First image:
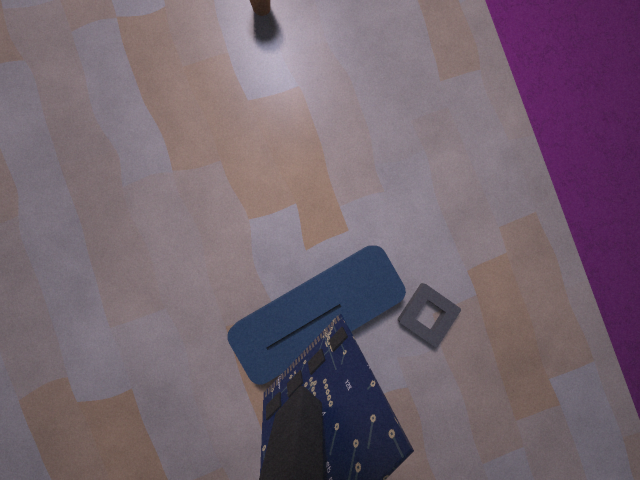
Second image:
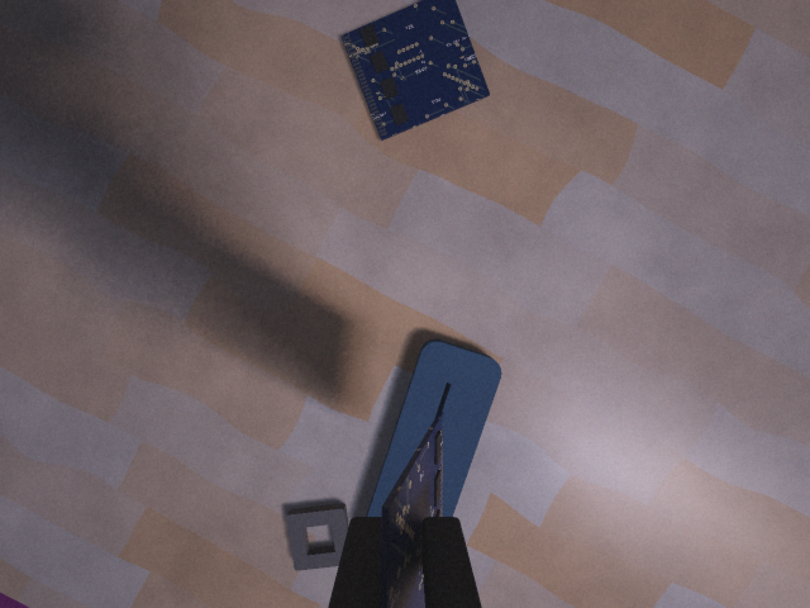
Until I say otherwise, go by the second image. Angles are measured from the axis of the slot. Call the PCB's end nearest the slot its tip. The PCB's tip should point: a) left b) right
a

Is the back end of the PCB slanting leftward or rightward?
It slants leftward.

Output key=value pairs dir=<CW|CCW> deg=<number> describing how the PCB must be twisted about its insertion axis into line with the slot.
dir=CW deg=18

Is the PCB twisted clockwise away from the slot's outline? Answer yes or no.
No

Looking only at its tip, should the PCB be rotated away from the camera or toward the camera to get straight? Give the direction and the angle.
Toward the camera, 8°

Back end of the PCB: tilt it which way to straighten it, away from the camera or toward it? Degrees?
Away from the camera, 8°

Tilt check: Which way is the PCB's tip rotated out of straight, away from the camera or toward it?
The tip is rotated 8° away from the camera.
